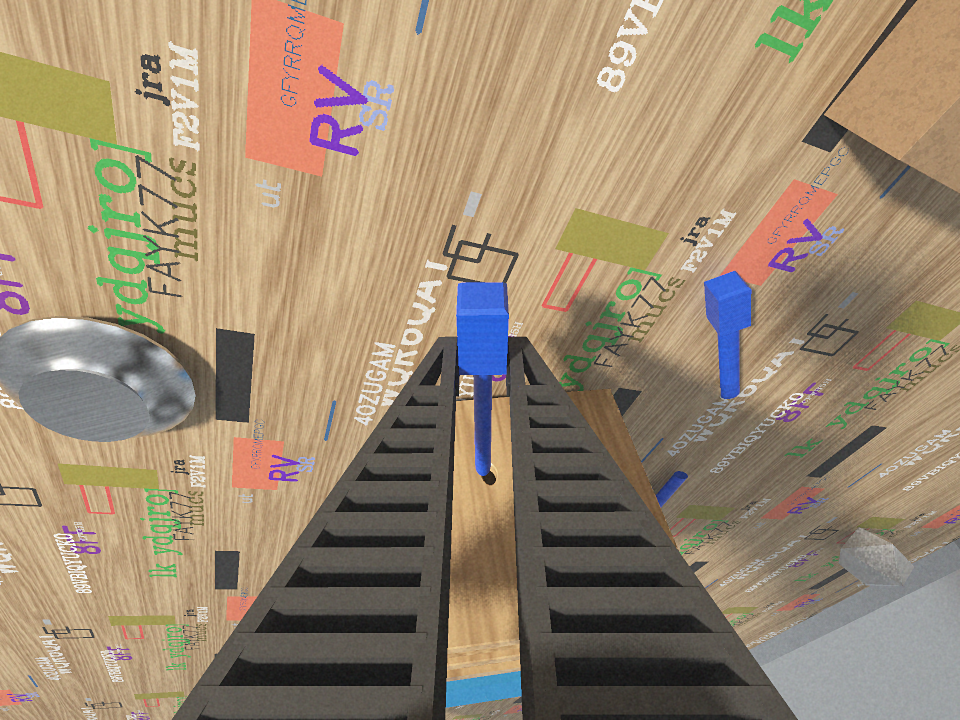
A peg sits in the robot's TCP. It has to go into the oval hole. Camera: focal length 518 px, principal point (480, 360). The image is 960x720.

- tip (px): (483, 464)
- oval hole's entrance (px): (489, 473)
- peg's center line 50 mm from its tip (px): (482, 351)
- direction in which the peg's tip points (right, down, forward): [0.01, 0.71, 0.71]
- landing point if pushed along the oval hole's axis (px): (481, 492)

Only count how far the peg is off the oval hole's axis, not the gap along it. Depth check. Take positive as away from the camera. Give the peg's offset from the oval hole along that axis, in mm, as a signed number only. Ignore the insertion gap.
-7.5

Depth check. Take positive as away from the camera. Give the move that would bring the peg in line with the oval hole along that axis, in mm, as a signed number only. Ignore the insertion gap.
+7.5

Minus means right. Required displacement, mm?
-2.3 mm

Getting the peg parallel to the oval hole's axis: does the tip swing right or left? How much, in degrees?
left, 2°

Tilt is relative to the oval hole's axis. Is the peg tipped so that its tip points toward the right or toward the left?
Its tip points toward the right.
